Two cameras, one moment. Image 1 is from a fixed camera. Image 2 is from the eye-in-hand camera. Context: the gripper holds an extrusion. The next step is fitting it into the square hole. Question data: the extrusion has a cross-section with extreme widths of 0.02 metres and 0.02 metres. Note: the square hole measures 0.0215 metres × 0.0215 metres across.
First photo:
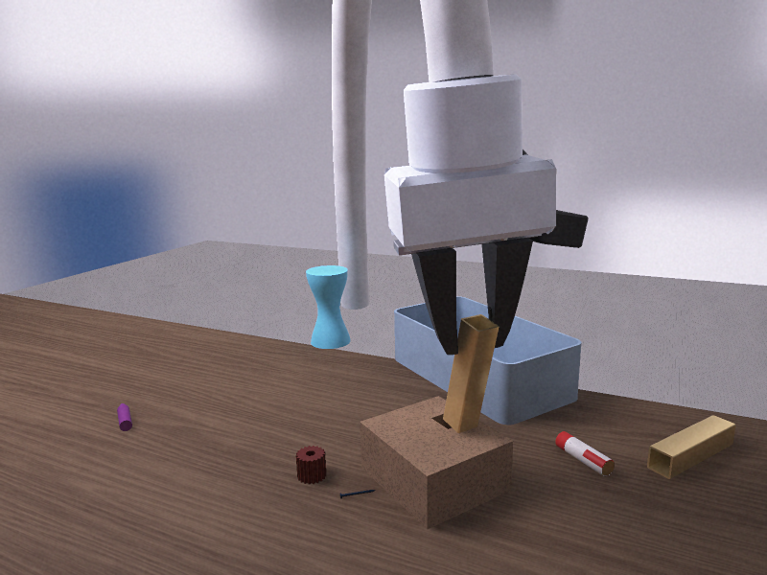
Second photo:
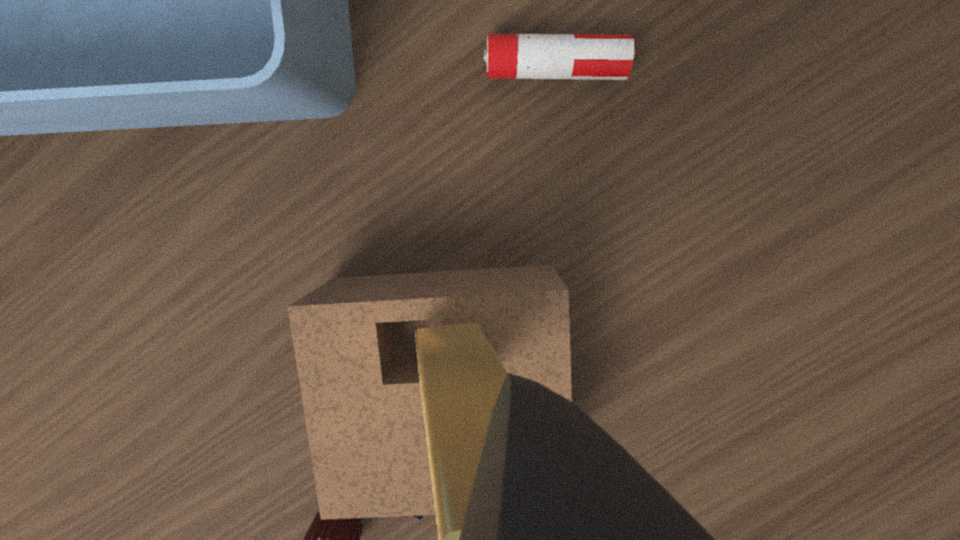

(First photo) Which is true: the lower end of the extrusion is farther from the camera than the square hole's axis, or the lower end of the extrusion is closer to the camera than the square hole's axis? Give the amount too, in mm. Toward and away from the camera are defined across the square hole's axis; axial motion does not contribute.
9.9 mm closer
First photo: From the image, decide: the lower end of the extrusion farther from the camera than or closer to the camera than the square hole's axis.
closer
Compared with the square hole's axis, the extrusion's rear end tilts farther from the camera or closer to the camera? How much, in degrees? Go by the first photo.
8° closer
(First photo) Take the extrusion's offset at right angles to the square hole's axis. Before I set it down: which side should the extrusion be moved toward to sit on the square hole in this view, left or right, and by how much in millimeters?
Left, 7.6 millimeters
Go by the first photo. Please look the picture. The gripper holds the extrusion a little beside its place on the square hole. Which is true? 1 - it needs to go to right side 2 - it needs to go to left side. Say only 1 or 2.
2
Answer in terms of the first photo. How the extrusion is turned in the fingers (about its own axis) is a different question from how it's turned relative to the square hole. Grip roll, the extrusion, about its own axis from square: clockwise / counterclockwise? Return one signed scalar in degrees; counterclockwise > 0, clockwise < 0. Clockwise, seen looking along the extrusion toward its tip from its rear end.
22
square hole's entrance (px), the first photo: [450, 419]
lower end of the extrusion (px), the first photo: [460, 422]
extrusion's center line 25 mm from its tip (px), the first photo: [465, 395]
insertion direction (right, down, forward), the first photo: [0.03, 0.96, 0.27]
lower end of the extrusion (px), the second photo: [449, 355]
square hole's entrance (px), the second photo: [411, 352]
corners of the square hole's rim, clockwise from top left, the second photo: [375, 322], [441, 318], [447, 381], [382, 384]
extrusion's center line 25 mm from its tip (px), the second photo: [459, 388]
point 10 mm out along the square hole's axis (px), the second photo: [406, 364]
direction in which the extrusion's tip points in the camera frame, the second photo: [-0.18, -0.16, 0.97]
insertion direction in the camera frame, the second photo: [0.03, -0.20, 0.98]
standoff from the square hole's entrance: 3.5 mm
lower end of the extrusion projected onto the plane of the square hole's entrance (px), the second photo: [450, 351]
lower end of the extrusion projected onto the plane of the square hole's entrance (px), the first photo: [460, 426]
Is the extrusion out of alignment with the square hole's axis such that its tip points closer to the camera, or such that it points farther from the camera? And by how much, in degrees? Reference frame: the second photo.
6° farther
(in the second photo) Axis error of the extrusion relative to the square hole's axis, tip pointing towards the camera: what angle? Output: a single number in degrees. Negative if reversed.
-6
